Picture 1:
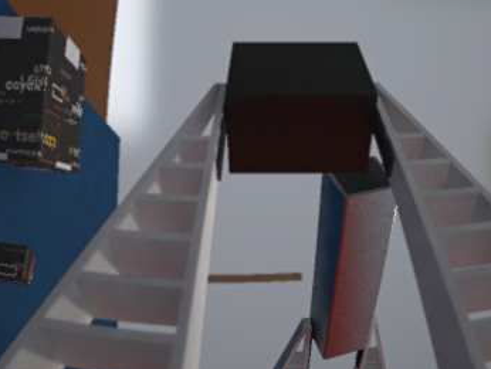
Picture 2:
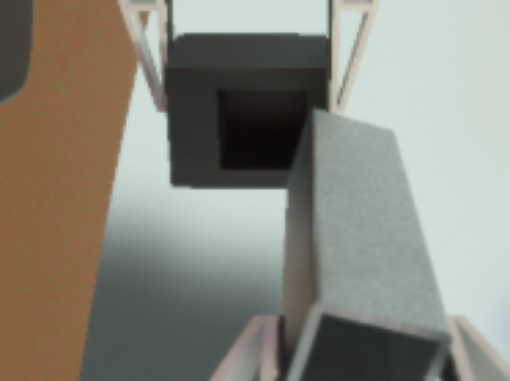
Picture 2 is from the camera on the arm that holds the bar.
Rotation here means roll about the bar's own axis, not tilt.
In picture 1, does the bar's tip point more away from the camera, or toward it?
toward
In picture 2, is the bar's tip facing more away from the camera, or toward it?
away
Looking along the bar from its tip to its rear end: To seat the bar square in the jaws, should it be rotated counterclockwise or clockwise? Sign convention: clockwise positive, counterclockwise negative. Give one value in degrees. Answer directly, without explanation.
15.6
